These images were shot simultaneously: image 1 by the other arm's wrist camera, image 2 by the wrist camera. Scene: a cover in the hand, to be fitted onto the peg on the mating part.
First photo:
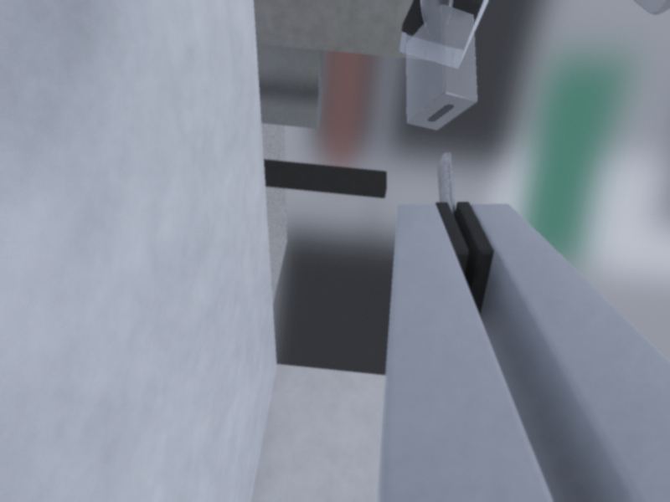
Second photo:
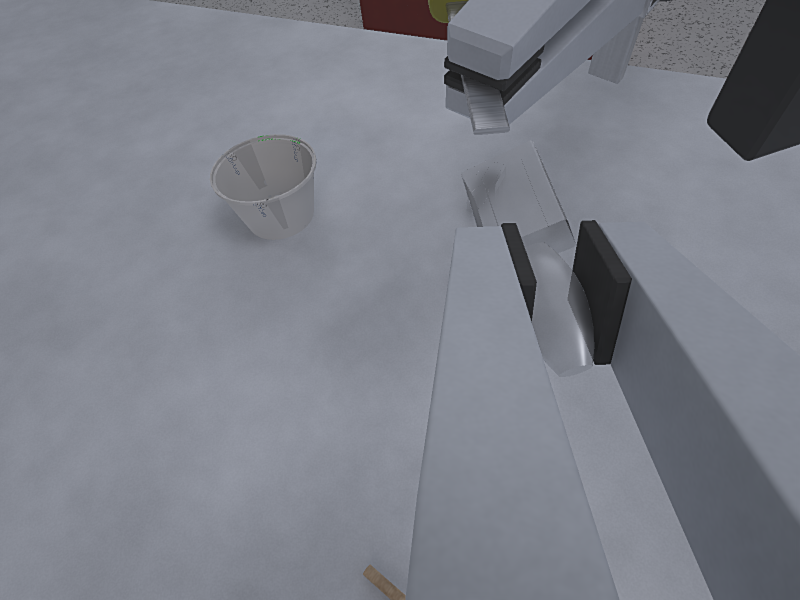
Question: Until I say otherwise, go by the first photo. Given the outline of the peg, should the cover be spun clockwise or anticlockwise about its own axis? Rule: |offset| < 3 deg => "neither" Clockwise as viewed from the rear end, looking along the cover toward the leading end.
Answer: clockwise
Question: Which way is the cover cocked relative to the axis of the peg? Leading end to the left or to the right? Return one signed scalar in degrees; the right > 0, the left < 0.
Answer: -2
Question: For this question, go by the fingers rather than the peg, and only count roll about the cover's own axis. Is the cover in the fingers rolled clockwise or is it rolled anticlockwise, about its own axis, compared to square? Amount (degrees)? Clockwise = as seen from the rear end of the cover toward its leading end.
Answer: anticlockwise, 24 deg
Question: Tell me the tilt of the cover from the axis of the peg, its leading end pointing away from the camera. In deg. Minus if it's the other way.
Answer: 4
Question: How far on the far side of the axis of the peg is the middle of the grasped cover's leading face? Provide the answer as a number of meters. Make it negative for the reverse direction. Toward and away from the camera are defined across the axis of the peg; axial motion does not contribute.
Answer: 0.000
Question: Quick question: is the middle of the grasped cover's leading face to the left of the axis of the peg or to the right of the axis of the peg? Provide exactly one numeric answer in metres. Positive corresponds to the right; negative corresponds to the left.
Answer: 0.000
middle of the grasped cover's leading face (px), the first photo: [440, 113]
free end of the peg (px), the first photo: [443, 161]
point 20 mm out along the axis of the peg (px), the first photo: [437, 77]
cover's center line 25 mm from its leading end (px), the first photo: [437, 10]
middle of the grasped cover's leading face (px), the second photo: [501, 169]
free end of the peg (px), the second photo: [491, 130]
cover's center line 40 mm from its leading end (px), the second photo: [569, 354]
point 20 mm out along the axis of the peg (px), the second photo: [510, 204]
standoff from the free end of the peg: 0.011 m
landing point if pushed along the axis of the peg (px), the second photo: [492, 131]
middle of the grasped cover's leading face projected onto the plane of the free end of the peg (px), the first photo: [443, 160]
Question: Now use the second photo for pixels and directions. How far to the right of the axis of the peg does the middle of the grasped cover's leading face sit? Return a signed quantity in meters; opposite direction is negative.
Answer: 0.000
